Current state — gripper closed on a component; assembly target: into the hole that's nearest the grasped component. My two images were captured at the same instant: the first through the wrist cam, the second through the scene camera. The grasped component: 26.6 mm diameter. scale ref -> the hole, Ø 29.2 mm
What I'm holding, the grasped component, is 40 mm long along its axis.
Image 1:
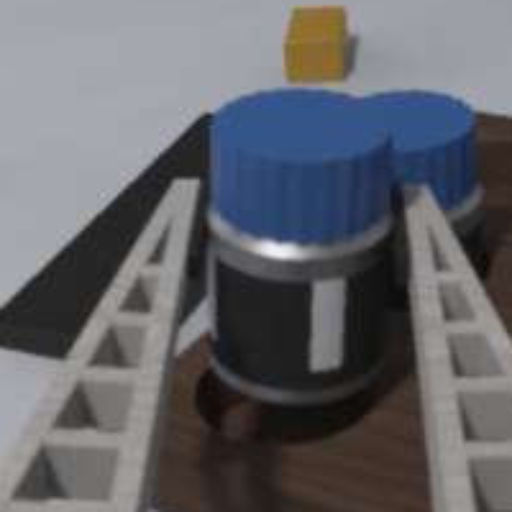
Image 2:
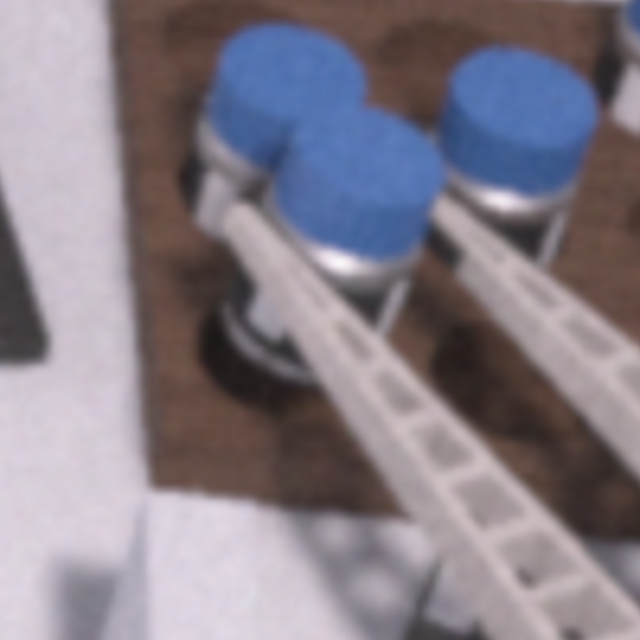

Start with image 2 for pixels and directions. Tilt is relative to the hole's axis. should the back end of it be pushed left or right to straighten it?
left
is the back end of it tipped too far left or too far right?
right
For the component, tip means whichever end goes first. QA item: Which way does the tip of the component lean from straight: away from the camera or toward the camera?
The tip leans 4° toward the camera.
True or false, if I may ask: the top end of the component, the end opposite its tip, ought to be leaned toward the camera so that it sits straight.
True
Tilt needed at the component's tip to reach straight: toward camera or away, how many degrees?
Away, 4°
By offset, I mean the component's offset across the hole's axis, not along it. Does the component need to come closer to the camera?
Yes.
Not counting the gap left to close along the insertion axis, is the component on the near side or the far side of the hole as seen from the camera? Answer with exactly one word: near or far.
far
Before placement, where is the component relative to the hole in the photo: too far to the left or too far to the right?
It's too far to the right.
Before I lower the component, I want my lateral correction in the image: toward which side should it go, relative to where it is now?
The left.
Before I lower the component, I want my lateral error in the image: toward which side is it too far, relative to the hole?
The right.
